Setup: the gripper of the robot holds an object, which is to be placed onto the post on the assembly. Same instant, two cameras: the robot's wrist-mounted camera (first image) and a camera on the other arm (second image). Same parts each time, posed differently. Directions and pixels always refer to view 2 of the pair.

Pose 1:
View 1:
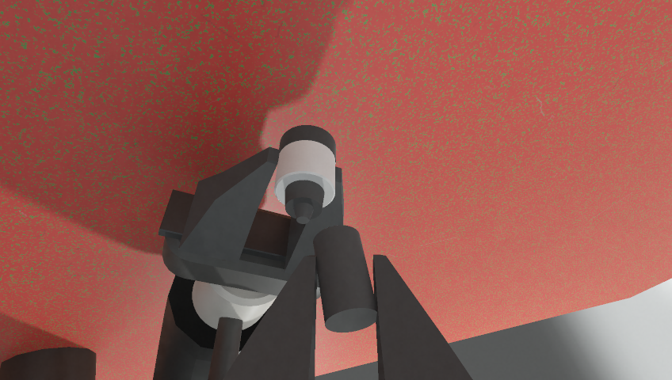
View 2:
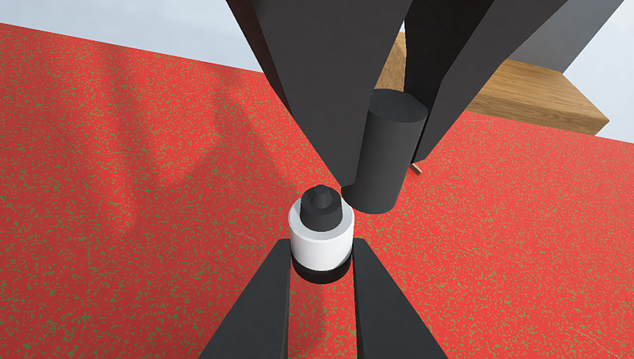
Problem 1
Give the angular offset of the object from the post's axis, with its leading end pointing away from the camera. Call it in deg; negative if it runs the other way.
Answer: -5

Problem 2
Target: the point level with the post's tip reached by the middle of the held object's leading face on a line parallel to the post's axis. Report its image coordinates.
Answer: (367, 198)

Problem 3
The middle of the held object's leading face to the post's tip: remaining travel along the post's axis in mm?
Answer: 1.4 mm

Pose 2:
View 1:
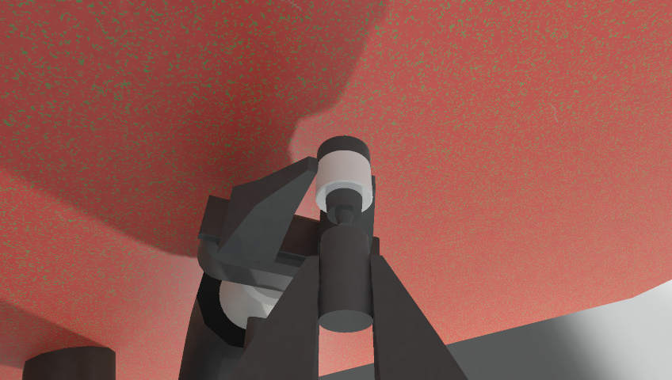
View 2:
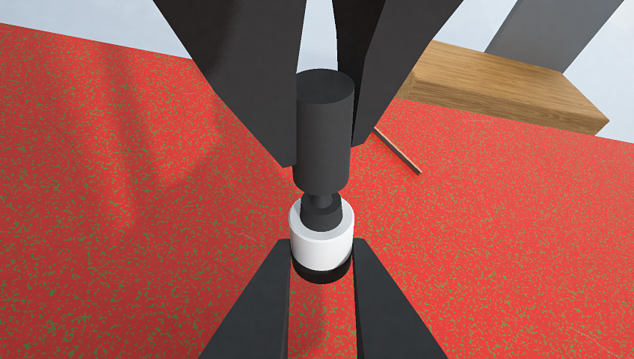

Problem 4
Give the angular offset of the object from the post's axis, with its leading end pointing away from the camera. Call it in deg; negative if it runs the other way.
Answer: 0

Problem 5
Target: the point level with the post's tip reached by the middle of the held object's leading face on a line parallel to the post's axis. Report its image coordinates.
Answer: (321, 189)

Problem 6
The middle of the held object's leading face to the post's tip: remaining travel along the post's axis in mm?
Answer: 5.6 mm

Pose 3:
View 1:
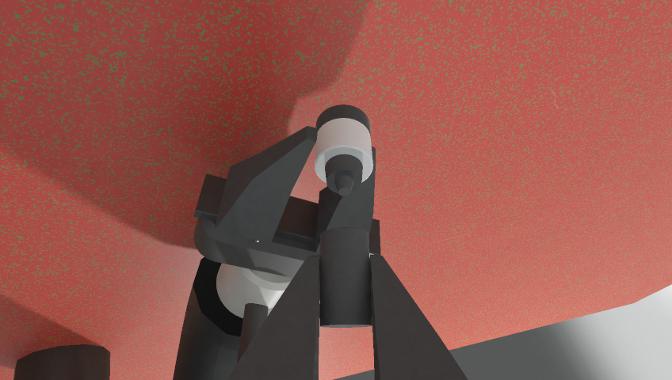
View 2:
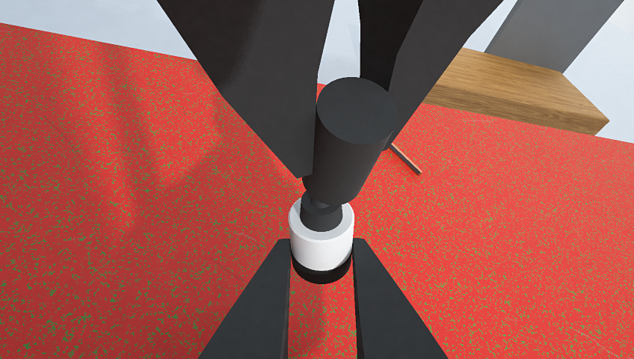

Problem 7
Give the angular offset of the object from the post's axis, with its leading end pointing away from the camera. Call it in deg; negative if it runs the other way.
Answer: 19

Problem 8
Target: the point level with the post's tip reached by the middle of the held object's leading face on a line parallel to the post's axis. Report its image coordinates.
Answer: (331, 207)

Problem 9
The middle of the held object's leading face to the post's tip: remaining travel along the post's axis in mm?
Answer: 12.3 mm

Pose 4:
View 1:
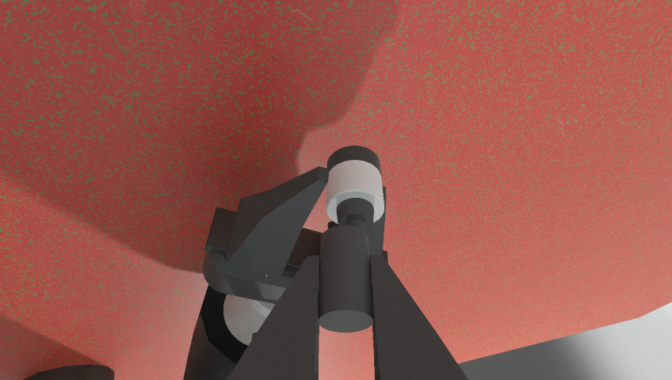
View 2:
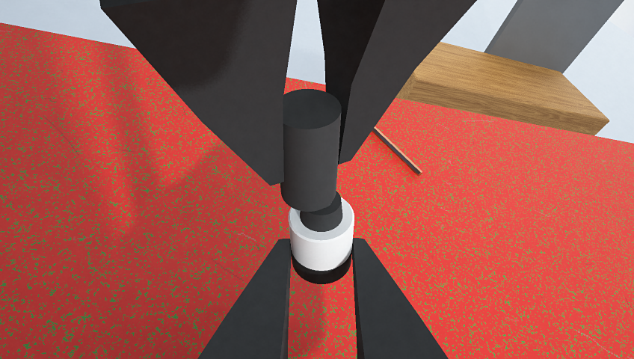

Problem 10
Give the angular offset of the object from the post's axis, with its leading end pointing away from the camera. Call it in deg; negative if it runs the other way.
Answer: 2

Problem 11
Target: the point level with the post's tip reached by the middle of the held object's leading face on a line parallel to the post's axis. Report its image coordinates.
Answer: (308, 193)

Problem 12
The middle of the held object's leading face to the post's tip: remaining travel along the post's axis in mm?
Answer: 1.1 mm

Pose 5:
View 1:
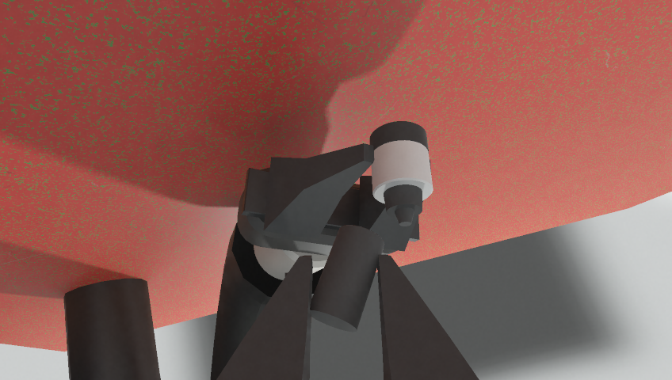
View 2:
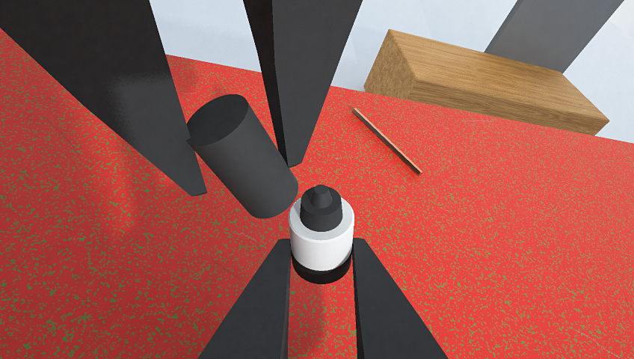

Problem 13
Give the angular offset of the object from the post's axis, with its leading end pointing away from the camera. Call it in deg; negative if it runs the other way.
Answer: 4

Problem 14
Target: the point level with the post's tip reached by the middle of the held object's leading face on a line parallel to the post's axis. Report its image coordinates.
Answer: (273, 205)

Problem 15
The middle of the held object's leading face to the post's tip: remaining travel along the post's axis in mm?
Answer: 4.6 mm
